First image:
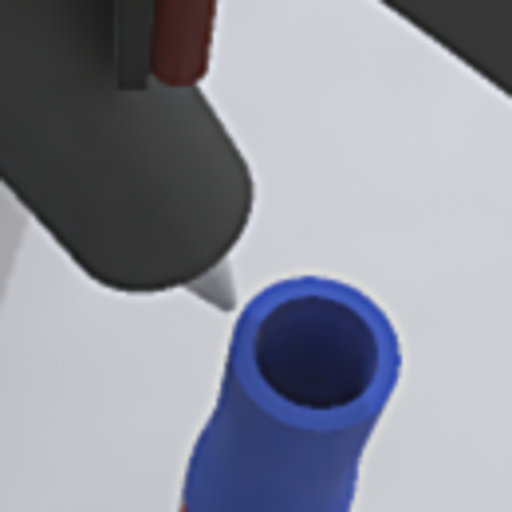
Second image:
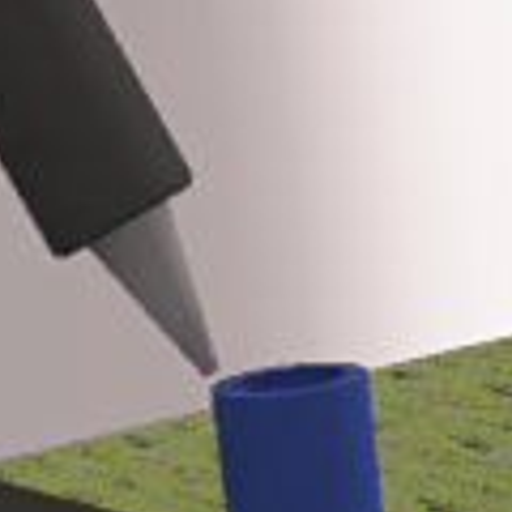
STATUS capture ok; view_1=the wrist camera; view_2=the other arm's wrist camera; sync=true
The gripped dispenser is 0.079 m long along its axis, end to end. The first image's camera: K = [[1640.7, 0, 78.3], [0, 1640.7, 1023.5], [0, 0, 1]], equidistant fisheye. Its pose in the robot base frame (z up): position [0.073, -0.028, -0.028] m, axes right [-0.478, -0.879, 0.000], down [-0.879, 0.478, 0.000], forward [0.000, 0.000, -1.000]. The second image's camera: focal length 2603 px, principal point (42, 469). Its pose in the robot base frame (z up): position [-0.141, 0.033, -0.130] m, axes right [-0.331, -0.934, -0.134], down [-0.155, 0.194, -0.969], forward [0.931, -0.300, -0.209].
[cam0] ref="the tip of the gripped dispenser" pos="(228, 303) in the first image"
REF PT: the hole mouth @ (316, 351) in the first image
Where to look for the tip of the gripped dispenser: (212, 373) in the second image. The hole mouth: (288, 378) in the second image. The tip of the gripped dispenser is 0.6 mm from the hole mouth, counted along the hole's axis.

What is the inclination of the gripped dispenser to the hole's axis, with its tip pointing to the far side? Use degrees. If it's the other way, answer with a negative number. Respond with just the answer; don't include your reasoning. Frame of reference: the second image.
-6
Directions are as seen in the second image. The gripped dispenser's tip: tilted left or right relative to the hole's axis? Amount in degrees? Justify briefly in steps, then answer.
Tip at (212, 373)
30 mm back along its center line: (81, 143)
If it were straight, that would be at (180, 110)
The difference has a component of 102.7 px left
At about 8.91 px/mm, that's 102.7 / 8.91 = 11.5 mm
Its top leans asin(11.5 / 30) = 23° that way, so its tip points right
Answer: 23° right
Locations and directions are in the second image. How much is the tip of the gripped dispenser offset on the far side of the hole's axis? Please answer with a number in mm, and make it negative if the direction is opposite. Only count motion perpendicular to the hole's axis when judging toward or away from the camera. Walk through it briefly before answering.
The second image: tip at (212, 373), hole at (288, 378)
The first image: tip at (228, 303), hole at (316, 351)
Let g be the gap along the axis, d the offset away from the second image's camera, and s the offset to the right in the second image
s ≈ -8.4 mm
In the second image it looks 1.6 mm out along the axis: 0.98 g + 0.19 d = 1.6
In the first image it looks 1.8 mm out along the axis: 0.42 g + 0.82 d + 0.39 s = 1.8
Solving: g = 0.5 mm, d = 5.9 mm
Answer: 5.9
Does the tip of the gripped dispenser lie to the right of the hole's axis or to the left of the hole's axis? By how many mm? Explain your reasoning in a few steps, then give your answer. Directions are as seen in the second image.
Tip at (212, 373), hole at (288, 378)
Gap along the axis ≈ 0.6 mm
Pushed straight in, it lands at (213, 378)
Its miss has a component of 75.0 px left
Scale that way ≈ 8.91 px/mm
Offset = 75.0 / 8.91 = 8.4 mm
Answer: 8.4 mm left
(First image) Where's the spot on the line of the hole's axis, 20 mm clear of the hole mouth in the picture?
(346, 267)
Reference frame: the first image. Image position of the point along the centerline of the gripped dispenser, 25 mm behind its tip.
(140, 184)
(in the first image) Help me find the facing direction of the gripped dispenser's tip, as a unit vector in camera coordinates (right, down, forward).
[0.39, 0.05, 0.92]
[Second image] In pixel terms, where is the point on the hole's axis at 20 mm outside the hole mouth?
(267, 201)
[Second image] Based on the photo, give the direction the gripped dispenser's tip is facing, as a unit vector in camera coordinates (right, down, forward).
[0.50, 0.86, 0.07]
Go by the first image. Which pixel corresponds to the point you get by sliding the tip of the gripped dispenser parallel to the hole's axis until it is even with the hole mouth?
(227, 305)
